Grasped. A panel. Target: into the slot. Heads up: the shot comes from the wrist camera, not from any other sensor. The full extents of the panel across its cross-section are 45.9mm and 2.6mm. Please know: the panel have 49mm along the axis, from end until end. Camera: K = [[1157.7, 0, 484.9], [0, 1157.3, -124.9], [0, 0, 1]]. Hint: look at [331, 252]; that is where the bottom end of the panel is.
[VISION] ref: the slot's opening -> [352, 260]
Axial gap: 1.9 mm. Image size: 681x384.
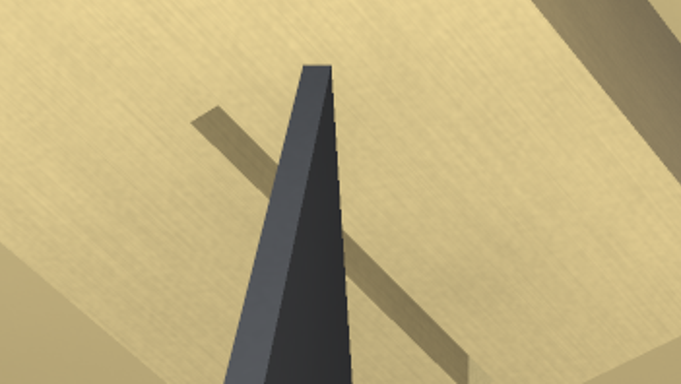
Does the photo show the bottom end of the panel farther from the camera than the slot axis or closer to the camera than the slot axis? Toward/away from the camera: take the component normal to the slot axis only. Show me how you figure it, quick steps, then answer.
Leading end at [331, 252], slot at [352, 260]
Gap along the axis ≈ 1.9 mm
Pushed straight in, it lands at [333, 238]
Its miss has a component of 19.4 px closer to the camera
Scale that way ≈ 7.2 px/mm
Offset = 19.4 / 7.2 = 2.7 mm
Final answer: closer
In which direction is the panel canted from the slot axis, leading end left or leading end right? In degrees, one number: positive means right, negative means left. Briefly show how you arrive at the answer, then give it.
Leading end at [331, 252]
10 mm back along its center line: [318, 328]
If it were straight, that would be at [318, 330]
The difference has a component of 0.7 px left
At about 10.65 px/mm, that's 0.7 / 10.65 = 0.1 mm
Its tail end leans asin(0.1 / 10) = 1° that way, so its leading end points right
Final answer: 1
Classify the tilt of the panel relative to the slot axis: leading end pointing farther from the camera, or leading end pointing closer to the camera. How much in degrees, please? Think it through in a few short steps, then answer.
Leading end at [331, 252]
10 mm back along its center line: [318, 328]
If it were straight, that would be at [318, 330]
The difference has a component of 1.9 px closer to the camera
At about 7.62 px/mm, that's 1.9 / 7.62 = 0.2 mm
Its tail end leans asin(0.2 / 10) = 1° that way, so its leading end points farther from the camera
Final answer: 1 deg farther
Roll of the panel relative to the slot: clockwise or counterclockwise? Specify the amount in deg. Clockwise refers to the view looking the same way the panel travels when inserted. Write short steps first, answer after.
Across its leading end, its midline runs from [318, 252] to [344, 252]
Matched to the slot, that would run from [321, 258] to [341, 246]
So it's rolled about 35° clockwise
Final answer: 35 deg clockwise
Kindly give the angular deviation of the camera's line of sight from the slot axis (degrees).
45
